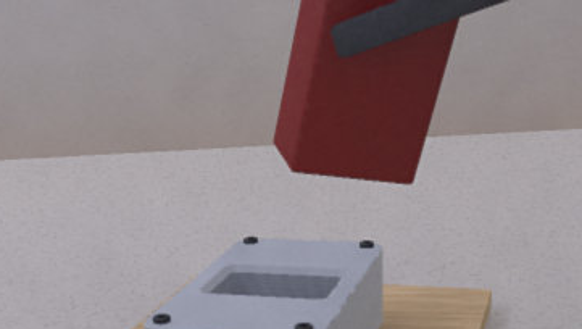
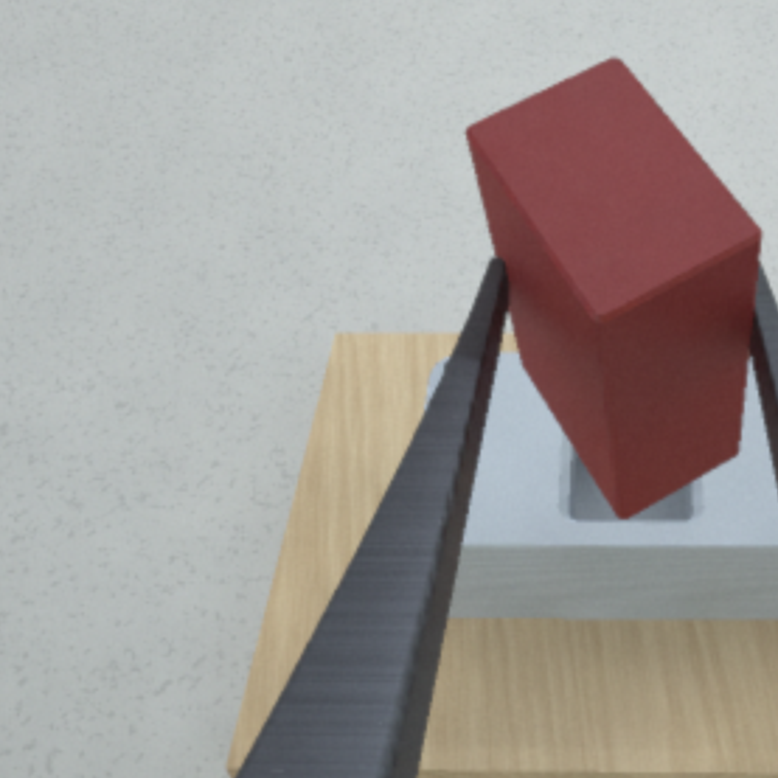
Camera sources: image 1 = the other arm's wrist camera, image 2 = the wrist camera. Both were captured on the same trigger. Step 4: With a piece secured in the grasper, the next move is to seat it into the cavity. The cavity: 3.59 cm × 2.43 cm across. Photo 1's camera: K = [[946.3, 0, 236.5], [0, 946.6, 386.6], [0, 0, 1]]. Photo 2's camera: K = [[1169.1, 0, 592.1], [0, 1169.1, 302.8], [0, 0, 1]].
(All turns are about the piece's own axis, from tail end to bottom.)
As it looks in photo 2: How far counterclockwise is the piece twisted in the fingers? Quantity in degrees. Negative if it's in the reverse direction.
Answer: 30.8
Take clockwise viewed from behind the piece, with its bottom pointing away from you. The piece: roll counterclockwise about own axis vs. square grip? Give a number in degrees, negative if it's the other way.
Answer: 30.8
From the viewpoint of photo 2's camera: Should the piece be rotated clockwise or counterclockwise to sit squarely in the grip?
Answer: Clockwise
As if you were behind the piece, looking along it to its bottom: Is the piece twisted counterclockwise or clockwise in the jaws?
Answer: Counterclockwise
